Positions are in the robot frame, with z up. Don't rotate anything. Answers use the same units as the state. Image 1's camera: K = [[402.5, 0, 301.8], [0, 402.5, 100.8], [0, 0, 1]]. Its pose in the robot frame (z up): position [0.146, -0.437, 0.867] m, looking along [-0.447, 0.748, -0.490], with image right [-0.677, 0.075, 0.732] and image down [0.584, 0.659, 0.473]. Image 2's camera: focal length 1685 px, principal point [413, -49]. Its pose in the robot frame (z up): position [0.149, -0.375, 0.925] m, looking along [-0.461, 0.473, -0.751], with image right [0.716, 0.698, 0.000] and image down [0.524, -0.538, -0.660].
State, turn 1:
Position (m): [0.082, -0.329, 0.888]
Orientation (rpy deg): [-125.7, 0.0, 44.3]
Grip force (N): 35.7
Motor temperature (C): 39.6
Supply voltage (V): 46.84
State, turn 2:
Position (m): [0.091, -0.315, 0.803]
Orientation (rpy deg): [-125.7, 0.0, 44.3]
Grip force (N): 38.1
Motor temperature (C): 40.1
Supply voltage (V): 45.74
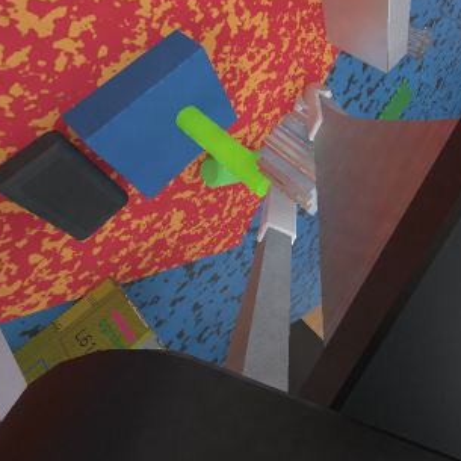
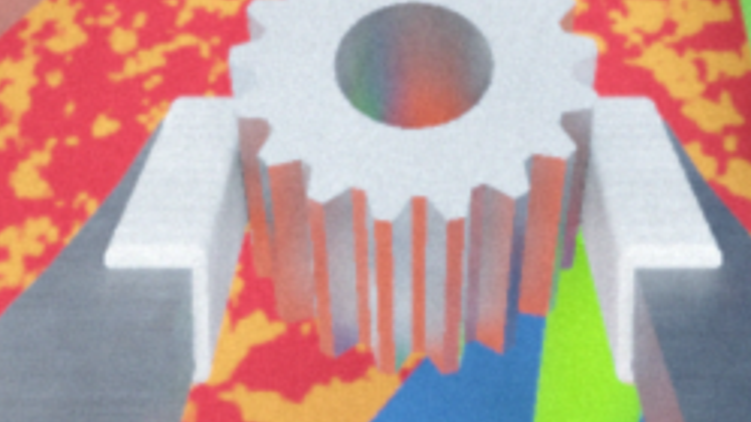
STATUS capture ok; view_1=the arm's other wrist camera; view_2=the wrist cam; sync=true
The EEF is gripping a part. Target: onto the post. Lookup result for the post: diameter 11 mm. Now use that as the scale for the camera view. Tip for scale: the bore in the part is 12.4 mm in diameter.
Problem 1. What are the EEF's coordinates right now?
[0.091, -0.315, 0.803]
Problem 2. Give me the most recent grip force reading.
38.1 N
